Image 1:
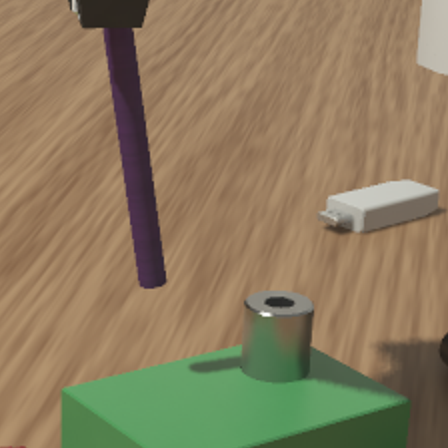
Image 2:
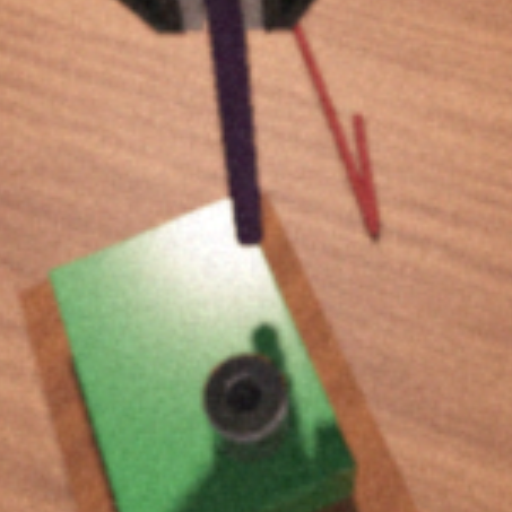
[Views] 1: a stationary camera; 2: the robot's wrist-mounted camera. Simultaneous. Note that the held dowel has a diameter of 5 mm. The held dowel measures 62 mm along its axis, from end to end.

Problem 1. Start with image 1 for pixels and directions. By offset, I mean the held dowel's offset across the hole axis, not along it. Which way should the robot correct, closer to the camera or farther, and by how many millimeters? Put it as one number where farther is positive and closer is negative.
+5 mm

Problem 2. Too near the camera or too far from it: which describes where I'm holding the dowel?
Too near the camera.

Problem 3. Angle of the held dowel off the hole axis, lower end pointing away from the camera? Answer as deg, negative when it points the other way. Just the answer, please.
2

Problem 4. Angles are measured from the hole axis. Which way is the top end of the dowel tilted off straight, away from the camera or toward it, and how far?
Toward the camera, 2 degrees

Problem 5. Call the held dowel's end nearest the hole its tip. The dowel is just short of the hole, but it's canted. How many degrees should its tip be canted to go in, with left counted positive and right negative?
+9°

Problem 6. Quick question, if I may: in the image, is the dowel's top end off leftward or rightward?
It is off 9° leftward.
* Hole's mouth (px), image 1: (279, 302)
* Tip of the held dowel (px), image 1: (152, 283)
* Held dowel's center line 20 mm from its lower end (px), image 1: (138, 175)
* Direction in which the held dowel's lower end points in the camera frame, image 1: [0.12, 0.88, 0.46]
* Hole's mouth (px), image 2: (244, 394)
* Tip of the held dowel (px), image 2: (248, 236)
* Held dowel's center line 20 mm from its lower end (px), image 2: (240, 155)
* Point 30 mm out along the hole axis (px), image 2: (227, 319)
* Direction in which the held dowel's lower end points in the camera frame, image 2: [0.02, 0.71, 0.70]
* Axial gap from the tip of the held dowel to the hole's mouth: 4 mm
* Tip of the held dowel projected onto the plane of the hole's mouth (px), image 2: (250, 248)
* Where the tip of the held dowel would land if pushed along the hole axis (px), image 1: (152, 306)
